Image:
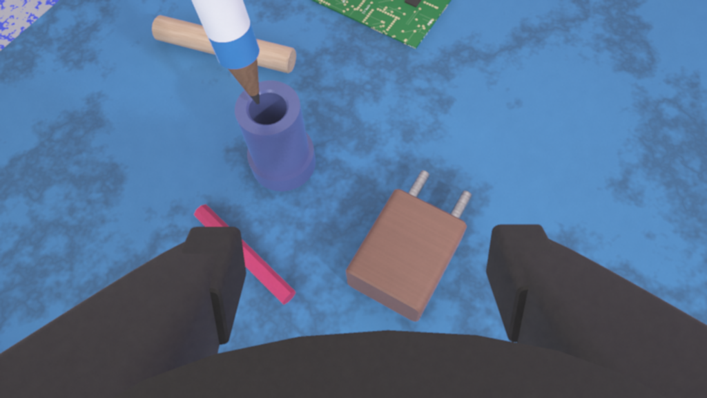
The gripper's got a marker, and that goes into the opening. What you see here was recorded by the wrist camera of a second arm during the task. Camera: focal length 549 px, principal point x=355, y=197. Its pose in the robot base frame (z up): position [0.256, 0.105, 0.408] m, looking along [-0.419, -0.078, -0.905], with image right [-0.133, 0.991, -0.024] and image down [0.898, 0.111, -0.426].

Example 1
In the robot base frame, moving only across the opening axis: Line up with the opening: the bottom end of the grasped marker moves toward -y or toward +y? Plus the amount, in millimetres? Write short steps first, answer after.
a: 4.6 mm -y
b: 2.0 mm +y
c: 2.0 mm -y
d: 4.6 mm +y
Move to the right ≈ 2.8 mm, along [-0.43, 0.90, 0.00]
Move further from the camera ≈ 1.2 mm, along [-0.90, -0.43, 0.00]
y: 2.8 × 0.9 + 1.2 × -0.43 = 2.0 mm
Answer: b
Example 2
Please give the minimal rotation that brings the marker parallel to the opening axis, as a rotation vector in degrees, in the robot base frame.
[-6, 7, 0]
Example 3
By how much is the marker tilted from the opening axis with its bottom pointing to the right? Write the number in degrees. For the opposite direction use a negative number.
3
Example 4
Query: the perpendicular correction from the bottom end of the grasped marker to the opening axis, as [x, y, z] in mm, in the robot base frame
[-2.3, 2.0, 0.0]
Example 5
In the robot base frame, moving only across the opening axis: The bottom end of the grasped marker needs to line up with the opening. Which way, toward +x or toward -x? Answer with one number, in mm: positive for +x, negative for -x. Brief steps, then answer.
Move to the right ≈ 2.8 mm, along [-0.43, 0.90, 0.00]
Move further from the camera ≈ 1.2 mm, along [-0.90, -0.43, 0.00]
x: 2.8 × -0.43 + 1.2 × -0.9 = -2.3 mm
Answer: -2.3
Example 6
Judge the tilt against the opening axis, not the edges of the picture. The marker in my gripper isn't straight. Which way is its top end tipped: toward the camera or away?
Away from the camera.
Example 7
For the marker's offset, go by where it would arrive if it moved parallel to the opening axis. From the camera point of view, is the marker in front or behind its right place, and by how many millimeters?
In front, 1.2 mm
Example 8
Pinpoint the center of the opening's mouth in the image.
x=267, y=107
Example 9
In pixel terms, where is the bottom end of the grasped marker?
x=257, y=102
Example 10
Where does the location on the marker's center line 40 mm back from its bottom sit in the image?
x=222, y=11
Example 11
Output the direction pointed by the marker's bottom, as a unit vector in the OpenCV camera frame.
[0.12, 0.54, 0.84]
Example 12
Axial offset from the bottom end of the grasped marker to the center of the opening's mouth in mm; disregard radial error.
5.7 mm
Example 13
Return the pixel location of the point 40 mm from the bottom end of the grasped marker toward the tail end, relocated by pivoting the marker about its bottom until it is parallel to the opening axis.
x=232, y=23
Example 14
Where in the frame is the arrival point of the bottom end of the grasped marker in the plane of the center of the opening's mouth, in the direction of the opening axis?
x=260, y=111
